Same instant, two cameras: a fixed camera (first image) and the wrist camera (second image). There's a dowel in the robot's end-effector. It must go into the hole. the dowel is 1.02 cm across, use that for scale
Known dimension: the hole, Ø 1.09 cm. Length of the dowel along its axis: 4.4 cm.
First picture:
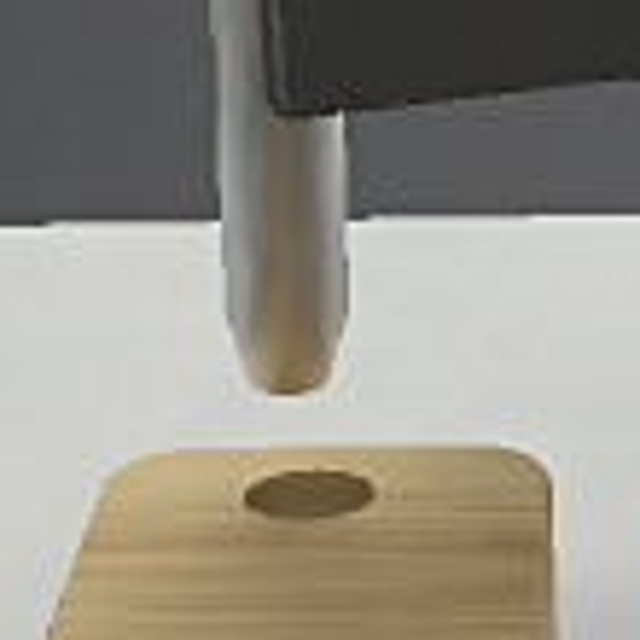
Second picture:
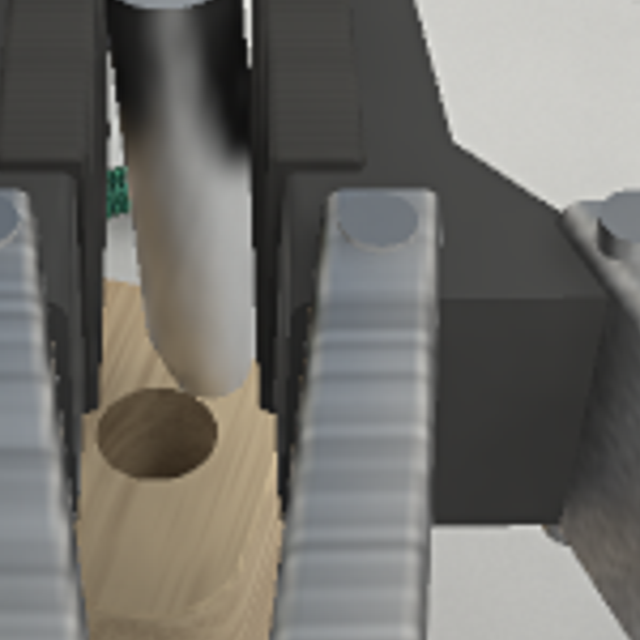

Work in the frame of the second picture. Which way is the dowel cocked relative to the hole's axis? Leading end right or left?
Right
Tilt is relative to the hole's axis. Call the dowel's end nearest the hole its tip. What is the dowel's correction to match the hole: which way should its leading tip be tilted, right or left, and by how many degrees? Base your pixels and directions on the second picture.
Left, 3 degrees
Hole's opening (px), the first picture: (309, 494)
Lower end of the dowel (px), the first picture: (288, 380)
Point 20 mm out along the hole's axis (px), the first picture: (295, 261)
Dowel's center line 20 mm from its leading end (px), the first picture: (281, 149)
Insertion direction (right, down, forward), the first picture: [0.07, 0.95, 0.30]
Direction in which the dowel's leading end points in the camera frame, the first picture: [0.04, 0.94, 0.34]
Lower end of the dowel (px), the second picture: (211, 369)
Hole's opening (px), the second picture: (156, 433)
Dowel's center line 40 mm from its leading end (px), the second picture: (174, 12)
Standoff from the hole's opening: 8.2 mm
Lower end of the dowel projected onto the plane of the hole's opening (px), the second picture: (212, 429)
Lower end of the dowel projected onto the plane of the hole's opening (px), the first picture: (294, 473)
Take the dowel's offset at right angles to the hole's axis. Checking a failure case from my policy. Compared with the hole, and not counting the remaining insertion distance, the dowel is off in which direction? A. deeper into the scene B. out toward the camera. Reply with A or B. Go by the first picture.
A
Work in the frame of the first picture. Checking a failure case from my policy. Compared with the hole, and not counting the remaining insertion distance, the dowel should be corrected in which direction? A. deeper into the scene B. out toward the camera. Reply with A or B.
B
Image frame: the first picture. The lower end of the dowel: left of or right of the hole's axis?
Left
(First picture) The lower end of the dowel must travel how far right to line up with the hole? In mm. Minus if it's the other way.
1.1
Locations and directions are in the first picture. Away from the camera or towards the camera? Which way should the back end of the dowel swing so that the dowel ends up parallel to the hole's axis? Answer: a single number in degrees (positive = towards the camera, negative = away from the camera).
-2
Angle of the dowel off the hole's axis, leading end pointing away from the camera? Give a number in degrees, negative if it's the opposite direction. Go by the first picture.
2
